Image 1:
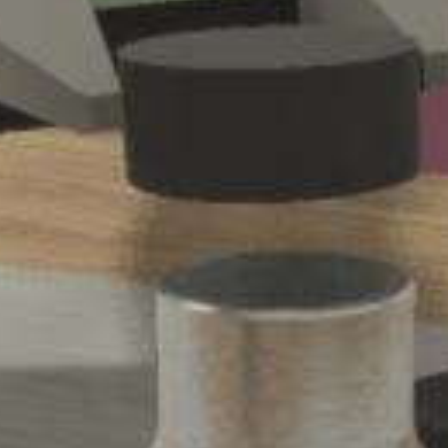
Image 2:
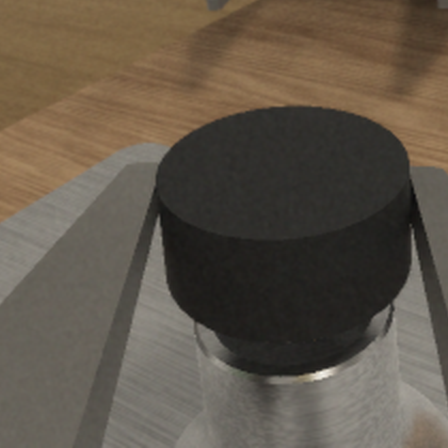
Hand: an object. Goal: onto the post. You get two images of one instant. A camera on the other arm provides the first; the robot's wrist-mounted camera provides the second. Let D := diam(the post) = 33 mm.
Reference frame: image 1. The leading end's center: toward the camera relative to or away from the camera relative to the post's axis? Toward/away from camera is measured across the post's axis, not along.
Away

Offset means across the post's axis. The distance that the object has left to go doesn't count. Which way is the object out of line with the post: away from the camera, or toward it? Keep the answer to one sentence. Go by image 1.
It is out of line away from the camera.

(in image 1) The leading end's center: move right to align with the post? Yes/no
Yes

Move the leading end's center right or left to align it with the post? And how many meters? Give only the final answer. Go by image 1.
0.0012 m right

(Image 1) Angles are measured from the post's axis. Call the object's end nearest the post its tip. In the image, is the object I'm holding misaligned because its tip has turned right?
Yes

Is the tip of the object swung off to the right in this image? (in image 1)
Yes.
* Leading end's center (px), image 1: (275, 173)
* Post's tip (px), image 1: (286, 279)
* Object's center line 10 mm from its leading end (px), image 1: (271, 95)
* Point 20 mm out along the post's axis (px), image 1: (284, 124)
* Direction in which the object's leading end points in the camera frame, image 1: [0.02, 0.95, 0.31]
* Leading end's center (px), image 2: (288, 257)
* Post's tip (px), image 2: (293, 306)
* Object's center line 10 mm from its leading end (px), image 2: (285, 200)
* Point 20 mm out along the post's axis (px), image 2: (281, 197)
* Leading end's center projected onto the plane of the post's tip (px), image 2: (296, 327)
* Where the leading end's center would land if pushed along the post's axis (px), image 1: (276, 269)
